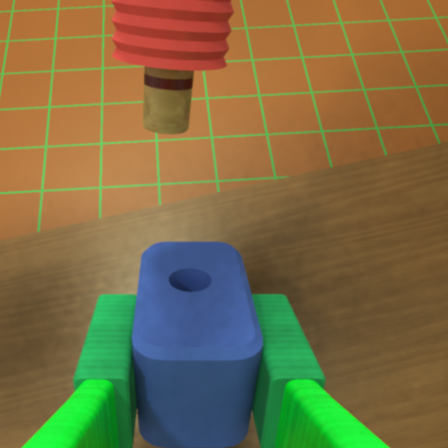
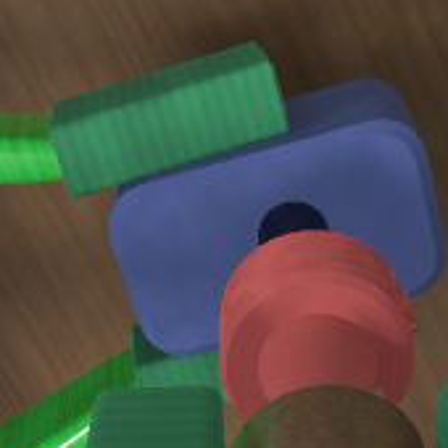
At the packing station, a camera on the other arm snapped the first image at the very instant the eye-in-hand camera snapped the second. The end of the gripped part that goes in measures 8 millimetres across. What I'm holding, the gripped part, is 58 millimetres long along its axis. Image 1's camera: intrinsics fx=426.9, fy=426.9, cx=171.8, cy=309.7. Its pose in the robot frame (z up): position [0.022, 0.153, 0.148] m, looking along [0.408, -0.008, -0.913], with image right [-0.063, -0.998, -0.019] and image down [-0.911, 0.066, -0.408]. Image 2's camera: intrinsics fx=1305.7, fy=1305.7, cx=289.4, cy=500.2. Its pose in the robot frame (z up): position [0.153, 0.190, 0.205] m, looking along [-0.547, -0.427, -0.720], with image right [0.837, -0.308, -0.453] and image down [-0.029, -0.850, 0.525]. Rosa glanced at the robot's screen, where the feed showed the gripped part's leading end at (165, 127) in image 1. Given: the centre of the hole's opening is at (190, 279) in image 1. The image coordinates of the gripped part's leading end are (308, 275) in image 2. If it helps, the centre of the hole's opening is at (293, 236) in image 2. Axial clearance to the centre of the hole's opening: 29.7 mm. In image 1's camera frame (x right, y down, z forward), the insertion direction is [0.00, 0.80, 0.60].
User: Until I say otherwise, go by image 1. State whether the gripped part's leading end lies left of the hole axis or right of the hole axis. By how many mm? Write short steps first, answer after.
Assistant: Tip at (165, 127), hole at (190, 279)
Gap along the axis ≈ 29.7 mm
Pushed straight in, it lands at (166, 274)
Its miss has a component of 23.1 px left
Scale that way ≈ 4.71 px/mm
Offset = 23.1 / 4.71 = 4.9 mm
=> left, 4.9 mm

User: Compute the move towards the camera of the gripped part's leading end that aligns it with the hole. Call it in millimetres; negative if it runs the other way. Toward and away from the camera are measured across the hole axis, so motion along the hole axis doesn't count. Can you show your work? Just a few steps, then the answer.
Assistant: Image 1: tip at (165, 127), hole at (190, 279)
Image 2: tip at (308, 275), hole at (293, 236)
Let g be the gap along the axis, d the offset away from image 1's camera, and s the offset to the right in image 1
s ≈ -4.9 mm
In image 1 it looks 26.0 mm out along the axis: 0.84 g + 0.54 d + 0.02 s = 26.0
In image 2 it looks 1.2 mm across the axis (right is positive): 0.99 d + 0.17 s = 1.2
Solving: g = 29.7 mm, d = 2.1 mm
=> 2.1

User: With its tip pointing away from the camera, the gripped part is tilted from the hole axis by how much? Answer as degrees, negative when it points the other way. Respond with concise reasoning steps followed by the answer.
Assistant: If it were straight, the gripped part would be seen about 76° from end-on
It's seen about 75° from end-on
Its rear end leans 76 - 75 = 1° towards the camera, so its tip points away from the camera
=> 1

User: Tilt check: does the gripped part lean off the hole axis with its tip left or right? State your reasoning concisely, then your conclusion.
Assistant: Tip at (165, 127)
10 mm back along its center line: (169, 61)
If it were straight, that would be at (165, 61)
The difference has a component of 4.7 px right
At about 6.32 px/mm, that's 4.7 / 6.32 = 0.7 mm
Its rear end leans asin(0.7 / 10) = 4° that way, so its tip points left
=> left

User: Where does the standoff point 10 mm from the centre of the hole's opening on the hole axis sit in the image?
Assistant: (191, 236)

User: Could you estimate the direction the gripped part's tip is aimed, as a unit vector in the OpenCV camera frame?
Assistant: [-0.07, 0.79, 0.61]

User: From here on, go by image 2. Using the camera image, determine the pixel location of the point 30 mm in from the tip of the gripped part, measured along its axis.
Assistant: (322, 418)

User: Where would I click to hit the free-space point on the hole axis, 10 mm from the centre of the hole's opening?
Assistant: (296, 262)

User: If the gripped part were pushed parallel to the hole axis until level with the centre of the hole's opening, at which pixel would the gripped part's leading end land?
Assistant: (300, 195)
